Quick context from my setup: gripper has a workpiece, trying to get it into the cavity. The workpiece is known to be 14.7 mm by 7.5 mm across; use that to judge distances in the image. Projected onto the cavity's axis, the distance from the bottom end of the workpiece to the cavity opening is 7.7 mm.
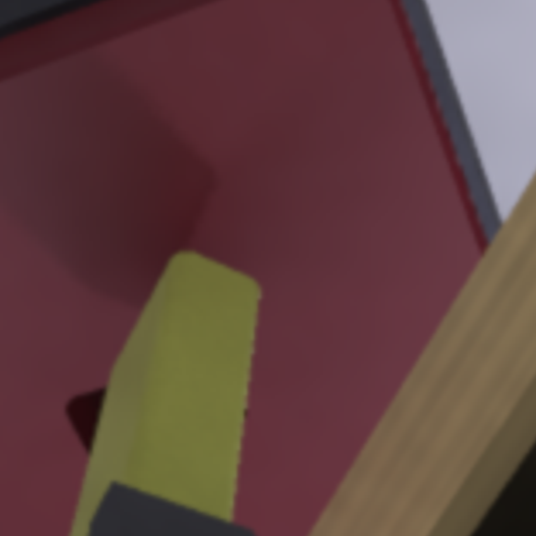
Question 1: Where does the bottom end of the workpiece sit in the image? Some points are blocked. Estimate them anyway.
(184, 327)
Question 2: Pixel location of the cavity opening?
(156, 411)
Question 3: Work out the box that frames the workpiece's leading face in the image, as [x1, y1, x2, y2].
[122, 253, 250, 396]
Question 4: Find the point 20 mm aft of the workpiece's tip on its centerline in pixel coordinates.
(153, 491)
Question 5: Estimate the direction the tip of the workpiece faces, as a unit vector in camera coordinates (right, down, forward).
[0.08, -0.54, 0.84]
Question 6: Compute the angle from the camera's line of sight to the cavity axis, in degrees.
36°
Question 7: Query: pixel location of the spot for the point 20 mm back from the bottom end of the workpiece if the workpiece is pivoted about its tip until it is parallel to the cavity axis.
(174, 483)
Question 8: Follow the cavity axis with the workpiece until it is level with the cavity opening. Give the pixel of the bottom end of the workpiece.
(188, 278)
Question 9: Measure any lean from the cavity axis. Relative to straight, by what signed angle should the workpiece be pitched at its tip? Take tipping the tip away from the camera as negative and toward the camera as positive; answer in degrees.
-2°
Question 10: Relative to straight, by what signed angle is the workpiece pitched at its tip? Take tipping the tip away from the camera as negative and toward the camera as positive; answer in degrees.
+2°
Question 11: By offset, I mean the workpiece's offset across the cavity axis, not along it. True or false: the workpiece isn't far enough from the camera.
True
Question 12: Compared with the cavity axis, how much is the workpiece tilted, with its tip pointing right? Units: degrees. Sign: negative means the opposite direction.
4
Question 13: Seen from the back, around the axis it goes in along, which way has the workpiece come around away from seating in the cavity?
Counterclockwise
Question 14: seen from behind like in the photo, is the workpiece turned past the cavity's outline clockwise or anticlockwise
anticlockwise
